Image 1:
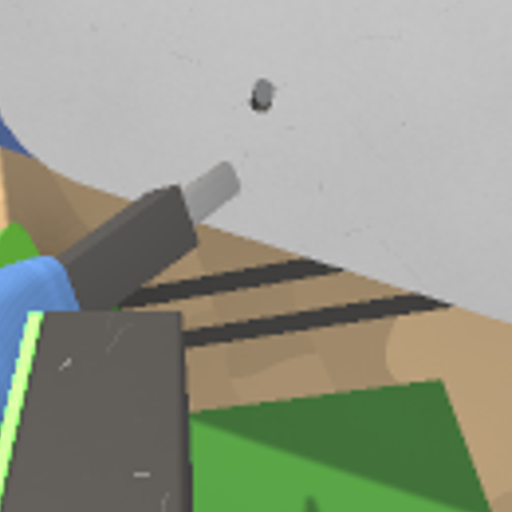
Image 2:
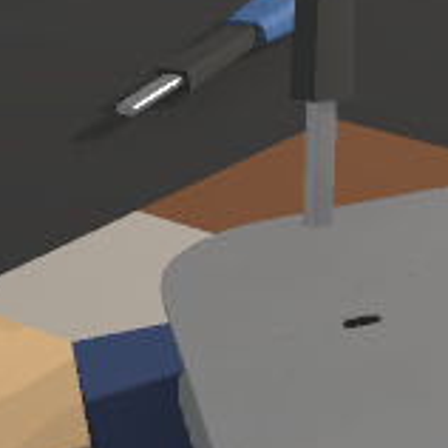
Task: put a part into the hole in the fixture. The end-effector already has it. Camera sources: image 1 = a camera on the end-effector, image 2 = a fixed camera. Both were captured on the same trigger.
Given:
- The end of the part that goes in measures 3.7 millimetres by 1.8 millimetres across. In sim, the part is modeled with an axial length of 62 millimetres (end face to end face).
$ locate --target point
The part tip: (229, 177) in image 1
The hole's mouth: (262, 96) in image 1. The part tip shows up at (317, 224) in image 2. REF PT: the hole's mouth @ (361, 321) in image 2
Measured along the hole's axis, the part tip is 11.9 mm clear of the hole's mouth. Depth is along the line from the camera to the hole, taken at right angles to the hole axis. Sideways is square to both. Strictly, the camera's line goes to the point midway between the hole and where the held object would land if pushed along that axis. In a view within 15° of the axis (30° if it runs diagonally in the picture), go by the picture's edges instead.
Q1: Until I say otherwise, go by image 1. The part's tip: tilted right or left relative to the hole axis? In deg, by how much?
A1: right, 14°

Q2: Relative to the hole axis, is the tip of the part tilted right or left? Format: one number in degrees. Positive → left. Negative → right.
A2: -14

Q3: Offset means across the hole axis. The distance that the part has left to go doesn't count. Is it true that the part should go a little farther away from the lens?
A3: No

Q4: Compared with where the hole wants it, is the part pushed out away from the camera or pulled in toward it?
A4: Pushed out

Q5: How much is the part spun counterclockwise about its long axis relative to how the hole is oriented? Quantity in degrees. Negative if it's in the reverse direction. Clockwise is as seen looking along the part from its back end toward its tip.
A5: 38

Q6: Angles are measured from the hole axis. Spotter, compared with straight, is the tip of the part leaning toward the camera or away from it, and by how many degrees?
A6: Away from the camera, 10°

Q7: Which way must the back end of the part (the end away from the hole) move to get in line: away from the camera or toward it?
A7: Away from the camera
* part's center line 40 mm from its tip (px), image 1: (16, 332)
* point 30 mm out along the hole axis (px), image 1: (188, 257)
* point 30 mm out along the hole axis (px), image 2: (326, 57)
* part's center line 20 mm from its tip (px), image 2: (323, 32)
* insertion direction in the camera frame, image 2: [0.06, 0.90, 0.43]
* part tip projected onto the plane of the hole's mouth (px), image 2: (331, 327)
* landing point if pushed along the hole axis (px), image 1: (255, 120)

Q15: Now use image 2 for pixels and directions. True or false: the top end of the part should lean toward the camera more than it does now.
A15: True
